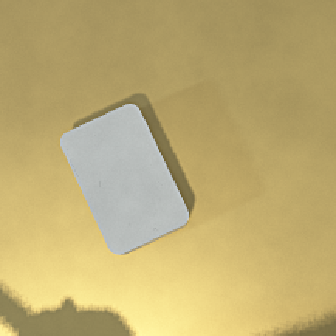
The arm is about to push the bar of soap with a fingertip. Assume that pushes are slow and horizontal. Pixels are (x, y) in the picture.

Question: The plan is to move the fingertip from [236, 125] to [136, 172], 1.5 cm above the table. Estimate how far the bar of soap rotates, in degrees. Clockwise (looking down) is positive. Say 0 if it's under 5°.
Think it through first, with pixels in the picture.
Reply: In the picture, it goes mostly left.
The center of mass is at [125, 180].
The push's line passes through the center of mass.
Pushing left, through the center of mass, slides it with almost no turn.
Answer: 0
